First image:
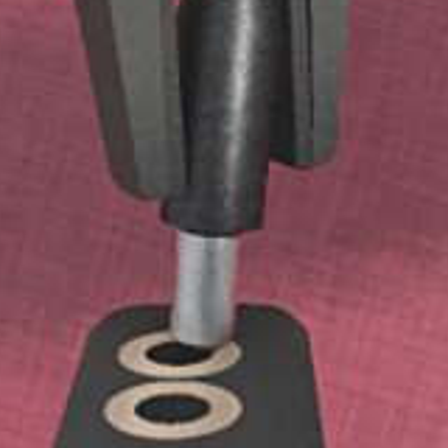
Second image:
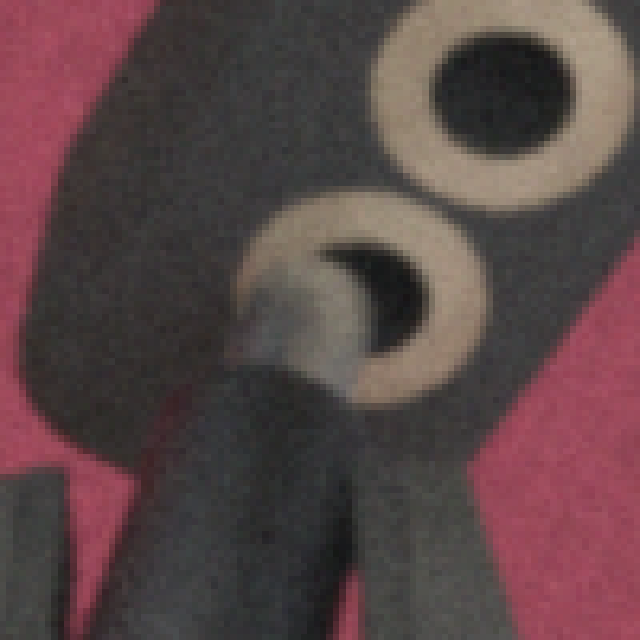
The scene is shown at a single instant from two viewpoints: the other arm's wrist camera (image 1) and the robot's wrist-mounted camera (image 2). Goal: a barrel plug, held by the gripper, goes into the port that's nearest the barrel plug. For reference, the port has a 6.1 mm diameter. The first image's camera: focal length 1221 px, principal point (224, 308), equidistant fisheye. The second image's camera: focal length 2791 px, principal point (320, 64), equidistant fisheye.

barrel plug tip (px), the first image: (200, 345)
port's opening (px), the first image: (179, 353)
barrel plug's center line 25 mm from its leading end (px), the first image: (225, 57)
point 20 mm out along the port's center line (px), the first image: (173, 126)
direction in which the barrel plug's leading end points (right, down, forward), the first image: [-0.09, 0.96, 0.26]
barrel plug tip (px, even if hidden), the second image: (311, 303)
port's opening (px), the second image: (360, 300)
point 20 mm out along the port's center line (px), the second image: (346, 592)
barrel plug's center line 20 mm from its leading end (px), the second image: (221, 600)
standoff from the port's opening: 0.4 mm
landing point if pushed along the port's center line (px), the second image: (312, 298)
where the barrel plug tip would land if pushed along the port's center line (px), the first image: (200, 349)
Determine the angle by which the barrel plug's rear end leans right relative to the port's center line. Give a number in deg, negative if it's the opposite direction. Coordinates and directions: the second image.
-7
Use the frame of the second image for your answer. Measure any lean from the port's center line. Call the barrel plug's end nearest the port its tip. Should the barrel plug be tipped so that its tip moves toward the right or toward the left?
Its tip should move toward the left.
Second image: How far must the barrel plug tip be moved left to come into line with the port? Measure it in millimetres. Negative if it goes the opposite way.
-2.0
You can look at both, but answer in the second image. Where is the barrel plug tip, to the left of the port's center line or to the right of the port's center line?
left
